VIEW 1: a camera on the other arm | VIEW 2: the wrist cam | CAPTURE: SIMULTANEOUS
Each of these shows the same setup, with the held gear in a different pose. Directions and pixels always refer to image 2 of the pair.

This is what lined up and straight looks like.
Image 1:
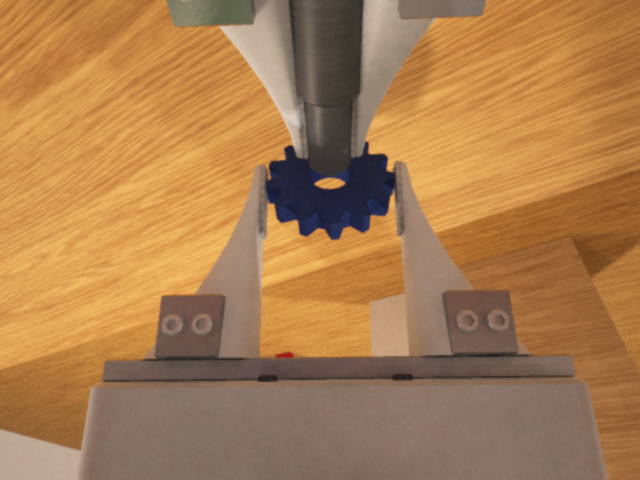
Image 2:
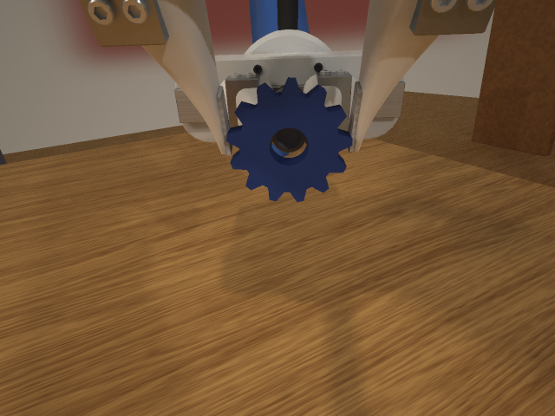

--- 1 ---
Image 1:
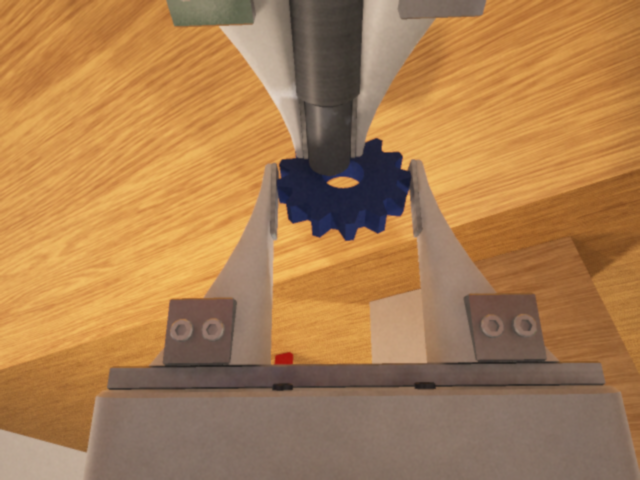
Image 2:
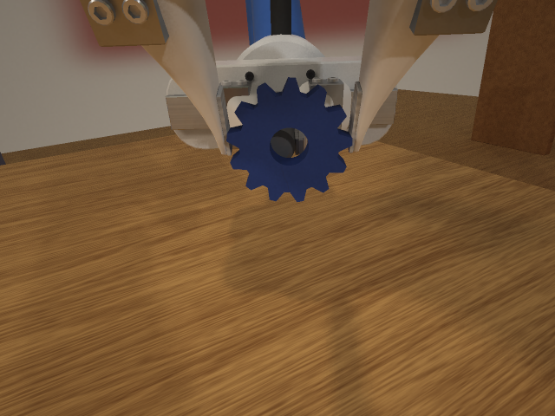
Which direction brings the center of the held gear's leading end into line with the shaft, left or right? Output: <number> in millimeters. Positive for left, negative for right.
4.2
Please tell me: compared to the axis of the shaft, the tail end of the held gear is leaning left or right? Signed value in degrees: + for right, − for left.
0
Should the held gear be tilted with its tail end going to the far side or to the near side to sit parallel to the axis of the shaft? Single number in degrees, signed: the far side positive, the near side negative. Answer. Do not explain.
0
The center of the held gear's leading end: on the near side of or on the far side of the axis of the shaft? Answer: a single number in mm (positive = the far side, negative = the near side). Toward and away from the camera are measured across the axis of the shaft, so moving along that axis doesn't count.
-3.6
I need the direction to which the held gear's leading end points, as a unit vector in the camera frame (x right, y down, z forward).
[0.03, -0.48, 0.88]

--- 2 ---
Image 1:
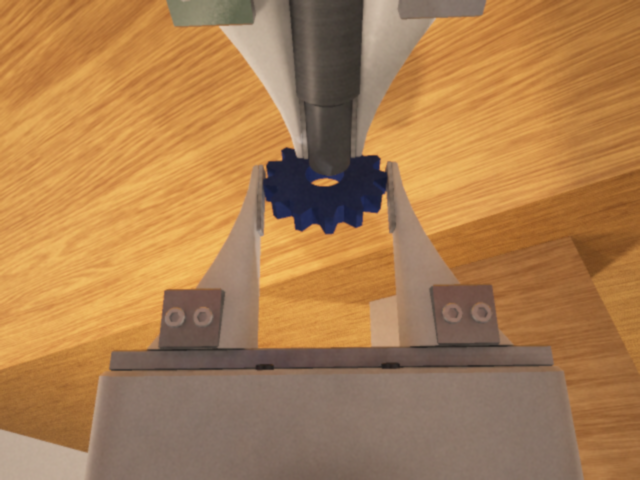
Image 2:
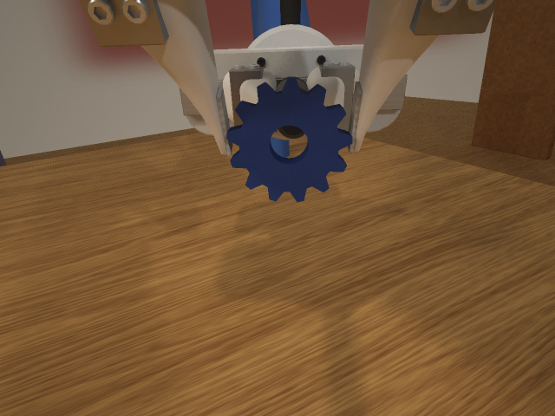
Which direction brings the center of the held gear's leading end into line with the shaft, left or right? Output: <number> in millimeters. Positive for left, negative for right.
-1.7
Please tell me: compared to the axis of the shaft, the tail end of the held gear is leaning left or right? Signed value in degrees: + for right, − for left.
0
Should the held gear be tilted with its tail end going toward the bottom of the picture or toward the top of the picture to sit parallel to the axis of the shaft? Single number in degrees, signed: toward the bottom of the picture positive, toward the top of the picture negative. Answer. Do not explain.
3
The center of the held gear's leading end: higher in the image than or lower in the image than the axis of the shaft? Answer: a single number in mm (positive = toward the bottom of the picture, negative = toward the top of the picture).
4.7
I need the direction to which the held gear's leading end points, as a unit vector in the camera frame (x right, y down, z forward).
[0.03, -0.41, 0.91]

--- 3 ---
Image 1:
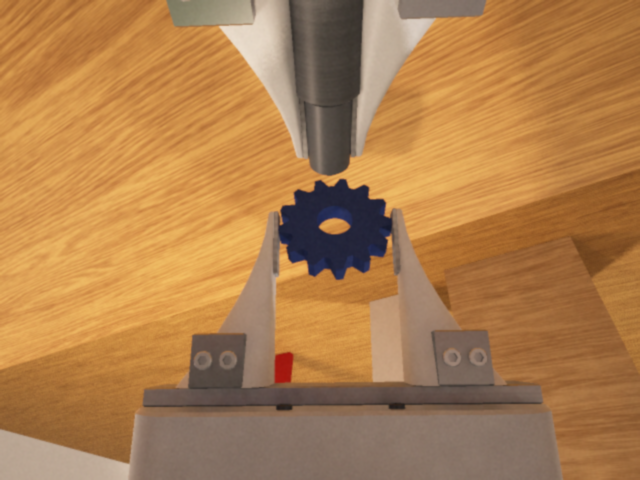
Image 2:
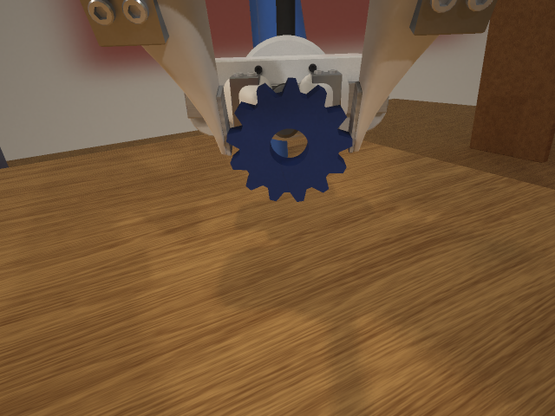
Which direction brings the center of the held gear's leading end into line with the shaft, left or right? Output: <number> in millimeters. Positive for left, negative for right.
1.5
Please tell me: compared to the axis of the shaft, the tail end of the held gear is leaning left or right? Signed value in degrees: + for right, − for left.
0
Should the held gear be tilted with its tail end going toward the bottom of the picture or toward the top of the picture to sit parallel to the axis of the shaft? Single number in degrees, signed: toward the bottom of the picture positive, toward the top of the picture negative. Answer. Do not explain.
-3
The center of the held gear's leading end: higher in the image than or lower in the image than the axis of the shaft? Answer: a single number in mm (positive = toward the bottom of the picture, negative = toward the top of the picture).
-0.4
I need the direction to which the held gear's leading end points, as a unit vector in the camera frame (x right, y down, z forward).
[0.02, -0.50, 0.86]
